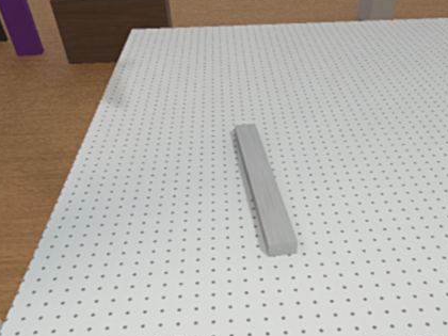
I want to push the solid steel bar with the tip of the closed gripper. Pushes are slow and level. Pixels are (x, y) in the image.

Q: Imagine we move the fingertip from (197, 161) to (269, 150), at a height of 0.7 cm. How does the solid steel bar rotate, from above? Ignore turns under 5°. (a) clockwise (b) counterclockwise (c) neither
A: a
